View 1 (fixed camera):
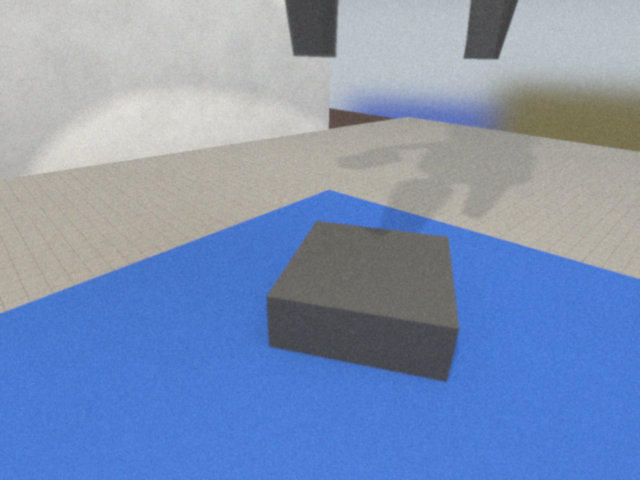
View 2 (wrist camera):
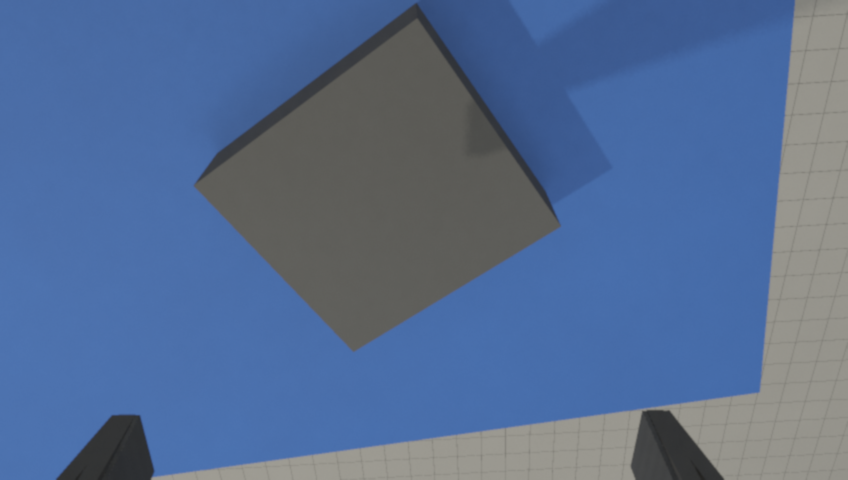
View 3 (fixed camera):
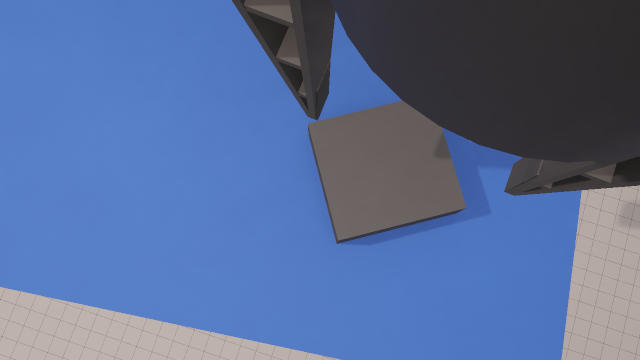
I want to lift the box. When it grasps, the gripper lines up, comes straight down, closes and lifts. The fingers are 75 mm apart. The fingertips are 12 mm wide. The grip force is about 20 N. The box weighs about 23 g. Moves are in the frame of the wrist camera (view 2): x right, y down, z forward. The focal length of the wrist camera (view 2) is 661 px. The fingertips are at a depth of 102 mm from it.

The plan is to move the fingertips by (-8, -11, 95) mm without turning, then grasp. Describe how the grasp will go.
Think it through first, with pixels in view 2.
Open fingertips: (256, 308) and (508, 307)
Their height above the table: 6 mm
Way in: clear.
The fingers overlap it by 16 mm from their tips.
They meet a corner or a slope.
That's too steep for friction to hold.
Answer: It slips out as the fingers close.

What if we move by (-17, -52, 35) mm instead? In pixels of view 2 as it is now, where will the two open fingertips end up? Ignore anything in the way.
(135, 138) and (499, 138)
